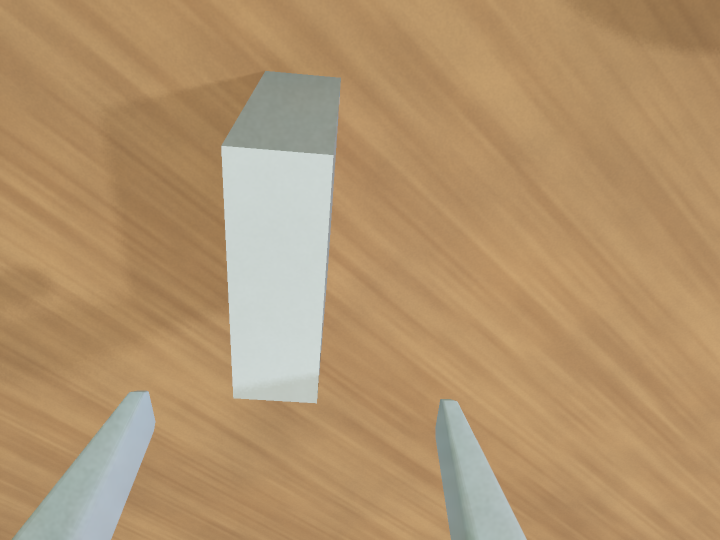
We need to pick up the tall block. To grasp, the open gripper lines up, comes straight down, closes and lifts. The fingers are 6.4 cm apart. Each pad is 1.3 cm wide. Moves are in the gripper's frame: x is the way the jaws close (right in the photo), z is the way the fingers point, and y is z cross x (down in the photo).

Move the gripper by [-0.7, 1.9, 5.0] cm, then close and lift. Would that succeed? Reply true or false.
false

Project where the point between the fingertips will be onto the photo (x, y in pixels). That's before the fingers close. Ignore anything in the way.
[290, 334]

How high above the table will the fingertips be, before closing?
2.4 cm

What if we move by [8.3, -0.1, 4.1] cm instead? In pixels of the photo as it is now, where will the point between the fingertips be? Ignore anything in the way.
[595, 308]

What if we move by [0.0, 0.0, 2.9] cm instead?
[306, 328]

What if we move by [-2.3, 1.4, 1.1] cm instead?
[209, 411]

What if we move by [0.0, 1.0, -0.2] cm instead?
[295, 449]

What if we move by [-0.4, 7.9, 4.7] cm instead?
[300, 463]

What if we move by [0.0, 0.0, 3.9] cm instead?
[308, 307]
